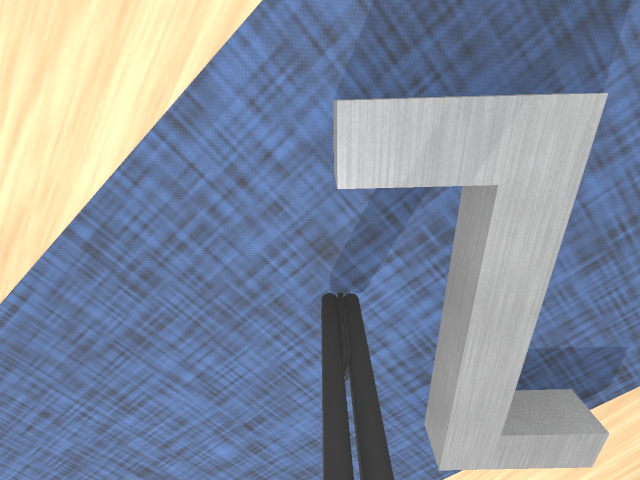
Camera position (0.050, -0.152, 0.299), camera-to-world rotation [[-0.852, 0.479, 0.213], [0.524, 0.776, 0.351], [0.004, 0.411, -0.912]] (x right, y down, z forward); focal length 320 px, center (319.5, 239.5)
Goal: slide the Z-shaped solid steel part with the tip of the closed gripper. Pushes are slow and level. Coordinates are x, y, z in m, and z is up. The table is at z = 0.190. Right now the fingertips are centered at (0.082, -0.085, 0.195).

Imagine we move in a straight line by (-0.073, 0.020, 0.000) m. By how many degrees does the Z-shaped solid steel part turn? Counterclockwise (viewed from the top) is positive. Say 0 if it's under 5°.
-22

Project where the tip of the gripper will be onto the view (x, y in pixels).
(540, 254)

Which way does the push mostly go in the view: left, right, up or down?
right
